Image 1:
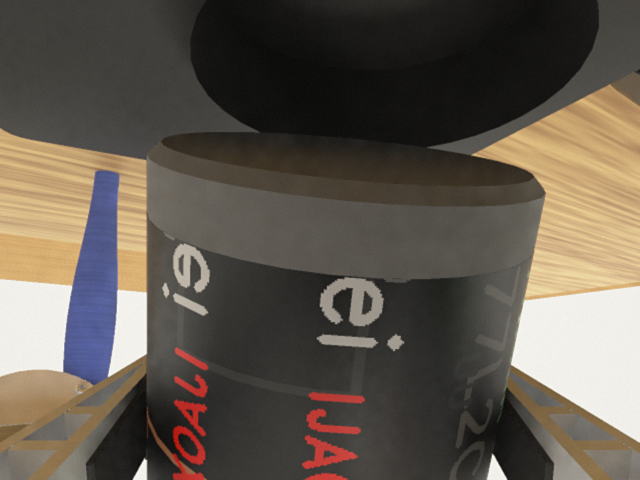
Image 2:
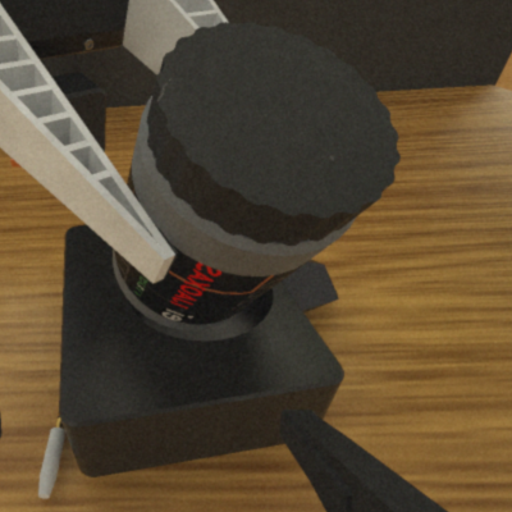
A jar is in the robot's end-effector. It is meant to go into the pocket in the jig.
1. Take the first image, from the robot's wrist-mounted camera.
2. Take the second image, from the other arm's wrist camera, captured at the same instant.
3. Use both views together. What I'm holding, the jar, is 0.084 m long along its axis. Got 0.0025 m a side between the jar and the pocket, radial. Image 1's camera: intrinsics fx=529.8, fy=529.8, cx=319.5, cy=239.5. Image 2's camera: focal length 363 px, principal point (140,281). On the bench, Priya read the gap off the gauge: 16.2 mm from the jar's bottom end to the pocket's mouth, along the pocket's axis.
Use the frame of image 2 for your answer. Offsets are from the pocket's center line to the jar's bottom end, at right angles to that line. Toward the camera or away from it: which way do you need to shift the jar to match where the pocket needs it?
Away
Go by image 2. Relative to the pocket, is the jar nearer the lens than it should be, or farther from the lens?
Nearer
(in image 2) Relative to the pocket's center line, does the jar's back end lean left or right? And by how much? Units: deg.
right, 16 degrees
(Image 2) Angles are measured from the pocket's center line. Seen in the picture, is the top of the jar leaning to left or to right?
right
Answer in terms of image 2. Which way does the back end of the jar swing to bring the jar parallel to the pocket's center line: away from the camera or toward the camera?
away
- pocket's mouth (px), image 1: (385,74)
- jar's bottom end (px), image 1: (346,152)
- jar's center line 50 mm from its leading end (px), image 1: (319,413)
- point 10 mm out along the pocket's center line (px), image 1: (387,125)
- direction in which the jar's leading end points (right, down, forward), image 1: [0.09, -0.96, -0.27]
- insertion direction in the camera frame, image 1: [0.00, -0.97, 0.25]
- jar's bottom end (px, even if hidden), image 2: (183,262)
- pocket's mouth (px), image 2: (198,286)
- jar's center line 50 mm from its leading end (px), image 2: (226,194)
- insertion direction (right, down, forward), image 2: [0.06, 0.77, 0.63]
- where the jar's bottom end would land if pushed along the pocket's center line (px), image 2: (182,289)
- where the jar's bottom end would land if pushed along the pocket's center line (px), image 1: (344,66)
